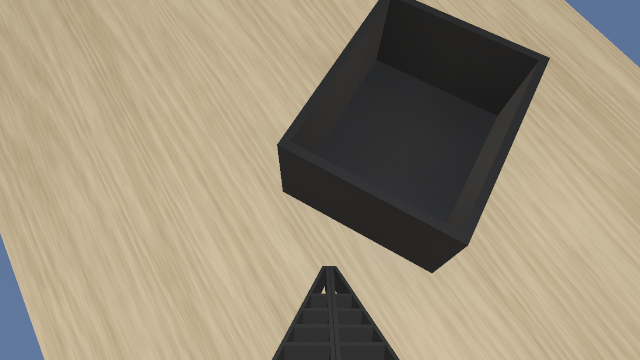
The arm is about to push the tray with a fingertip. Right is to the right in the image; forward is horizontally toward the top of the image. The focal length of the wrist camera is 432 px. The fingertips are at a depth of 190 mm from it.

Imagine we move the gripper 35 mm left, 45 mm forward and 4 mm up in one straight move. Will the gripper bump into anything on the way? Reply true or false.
false

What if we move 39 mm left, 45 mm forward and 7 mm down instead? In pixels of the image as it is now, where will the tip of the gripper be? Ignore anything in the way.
(249, 186)
